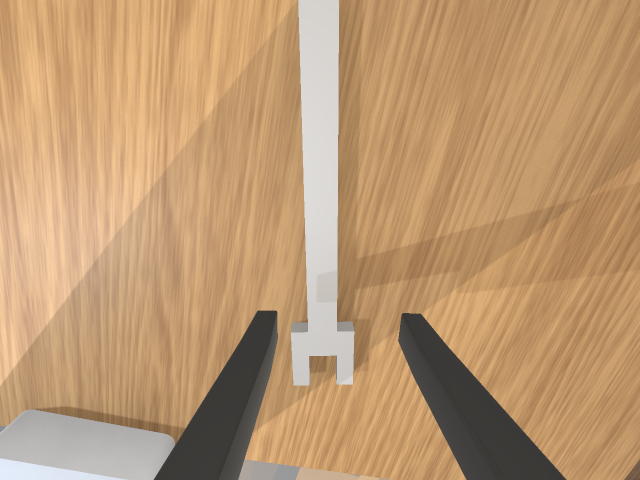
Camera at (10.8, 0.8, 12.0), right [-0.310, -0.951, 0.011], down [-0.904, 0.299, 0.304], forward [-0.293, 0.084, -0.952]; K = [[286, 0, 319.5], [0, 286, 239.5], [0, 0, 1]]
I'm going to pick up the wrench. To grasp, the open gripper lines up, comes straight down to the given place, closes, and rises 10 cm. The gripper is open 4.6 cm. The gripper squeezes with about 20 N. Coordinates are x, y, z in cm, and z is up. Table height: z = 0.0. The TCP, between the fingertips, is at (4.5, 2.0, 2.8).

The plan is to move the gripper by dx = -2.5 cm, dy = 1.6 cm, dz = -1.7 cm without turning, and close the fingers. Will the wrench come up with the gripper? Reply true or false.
false
